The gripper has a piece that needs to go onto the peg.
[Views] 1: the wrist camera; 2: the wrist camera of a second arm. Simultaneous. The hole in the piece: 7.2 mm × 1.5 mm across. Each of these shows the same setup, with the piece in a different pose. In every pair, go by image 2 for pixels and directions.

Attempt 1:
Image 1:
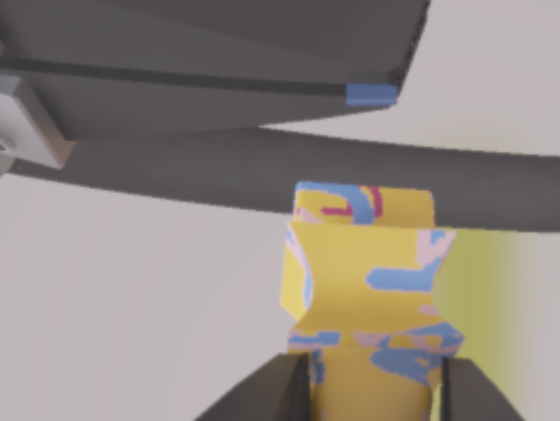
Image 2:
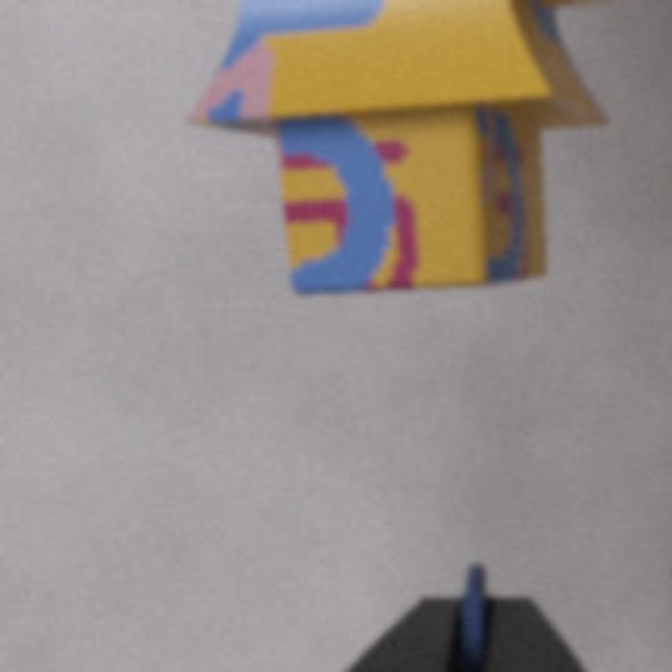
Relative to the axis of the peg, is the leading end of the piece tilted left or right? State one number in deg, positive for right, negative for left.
2
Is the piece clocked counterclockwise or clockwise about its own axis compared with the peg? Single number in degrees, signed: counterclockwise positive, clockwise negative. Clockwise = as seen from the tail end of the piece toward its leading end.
-11
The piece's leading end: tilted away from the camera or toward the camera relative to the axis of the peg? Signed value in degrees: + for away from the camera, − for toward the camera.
-3
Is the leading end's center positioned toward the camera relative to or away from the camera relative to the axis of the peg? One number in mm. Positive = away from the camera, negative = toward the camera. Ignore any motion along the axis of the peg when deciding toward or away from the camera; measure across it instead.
-1.0
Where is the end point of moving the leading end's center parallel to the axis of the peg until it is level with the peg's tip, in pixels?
(440, 582)

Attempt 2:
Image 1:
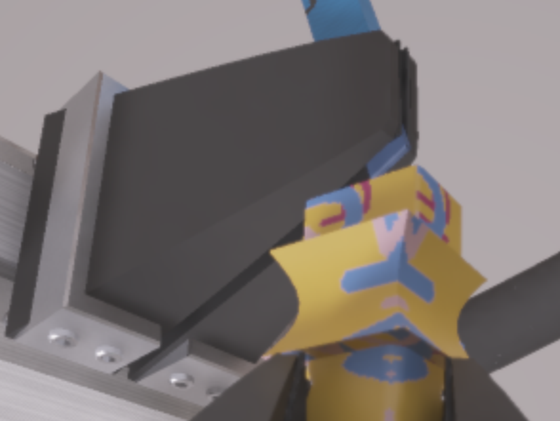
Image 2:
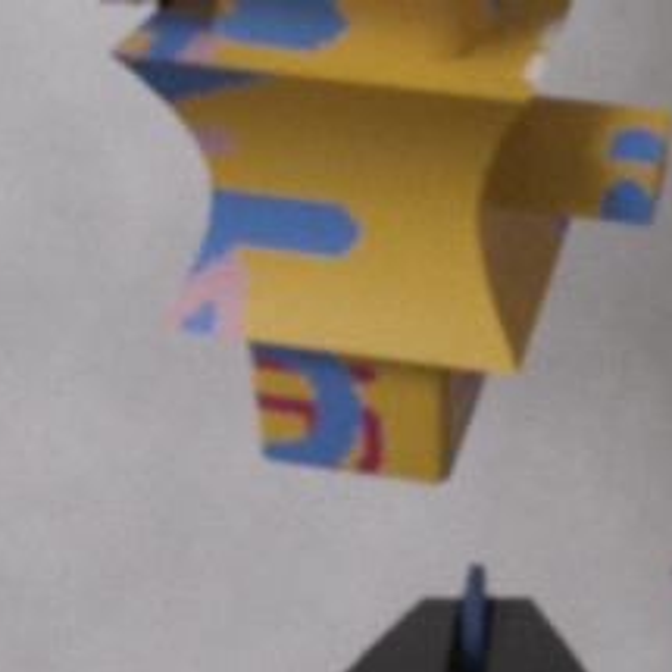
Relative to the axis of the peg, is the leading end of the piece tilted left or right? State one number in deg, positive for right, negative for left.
-1
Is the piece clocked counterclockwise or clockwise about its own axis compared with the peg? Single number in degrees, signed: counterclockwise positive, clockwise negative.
-9
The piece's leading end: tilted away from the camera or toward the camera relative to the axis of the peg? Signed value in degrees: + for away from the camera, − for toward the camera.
23
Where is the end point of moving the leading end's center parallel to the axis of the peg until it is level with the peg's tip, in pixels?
(396, 576)

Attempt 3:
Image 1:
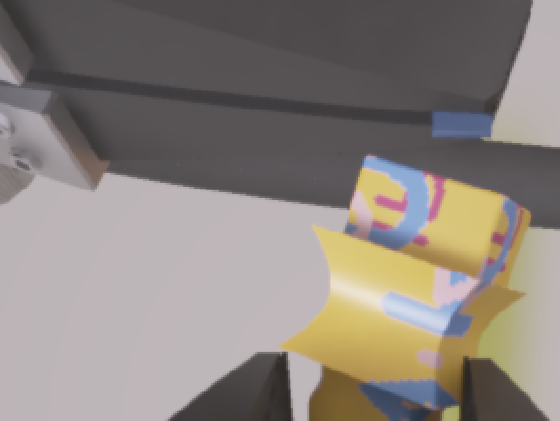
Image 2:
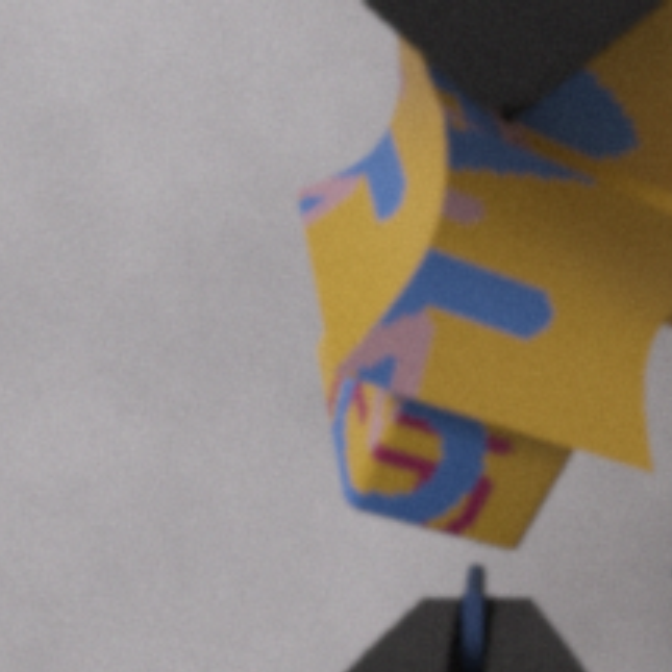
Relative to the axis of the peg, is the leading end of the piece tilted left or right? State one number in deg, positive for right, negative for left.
-25
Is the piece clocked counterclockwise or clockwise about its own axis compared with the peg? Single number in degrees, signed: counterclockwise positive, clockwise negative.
18
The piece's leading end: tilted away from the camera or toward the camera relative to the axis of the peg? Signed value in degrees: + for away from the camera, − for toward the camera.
21
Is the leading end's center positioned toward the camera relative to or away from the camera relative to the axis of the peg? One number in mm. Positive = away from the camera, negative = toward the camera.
-1.1
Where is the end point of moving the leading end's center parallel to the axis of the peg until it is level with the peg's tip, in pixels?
(418, 582)

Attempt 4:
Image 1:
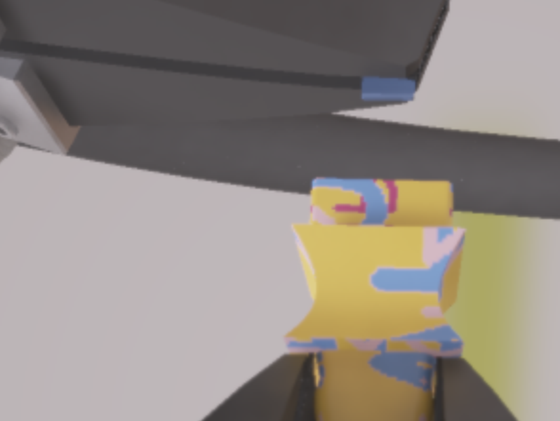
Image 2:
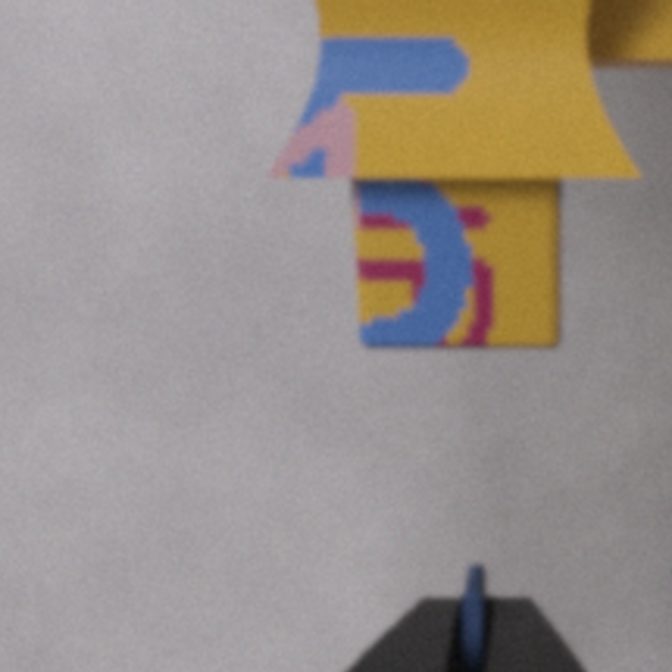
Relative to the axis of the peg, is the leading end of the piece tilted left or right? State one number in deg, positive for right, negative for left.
0
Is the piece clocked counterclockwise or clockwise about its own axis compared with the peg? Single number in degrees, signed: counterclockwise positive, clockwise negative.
0
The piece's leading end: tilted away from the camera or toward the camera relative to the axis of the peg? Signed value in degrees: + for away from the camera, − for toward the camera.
0
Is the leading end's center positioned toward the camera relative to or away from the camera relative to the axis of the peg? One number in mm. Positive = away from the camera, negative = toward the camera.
0.0
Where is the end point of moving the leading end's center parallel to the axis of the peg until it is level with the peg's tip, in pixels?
(474, 576)
